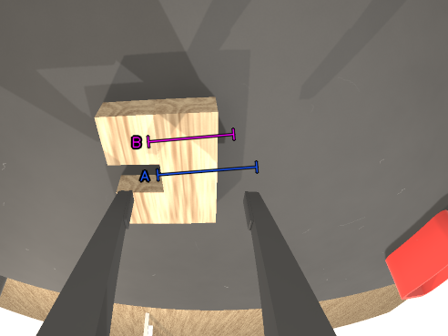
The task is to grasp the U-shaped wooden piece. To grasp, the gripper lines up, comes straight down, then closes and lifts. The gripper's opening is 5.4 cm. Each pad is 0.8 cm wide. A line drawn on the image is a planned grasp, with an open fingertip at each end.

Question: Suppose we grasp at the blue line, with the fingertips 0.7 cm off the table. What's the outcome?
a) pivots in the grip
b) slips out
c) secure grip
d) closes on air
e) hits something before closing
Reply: c
